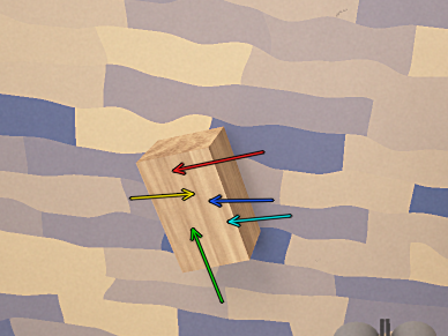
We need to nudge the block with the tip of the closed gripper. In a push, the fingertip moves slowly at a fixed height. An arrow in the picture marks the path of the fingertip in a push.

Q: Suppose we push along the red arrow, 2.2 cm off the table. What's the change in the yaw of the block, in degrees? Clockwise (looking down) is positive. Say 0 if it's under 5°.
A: -43
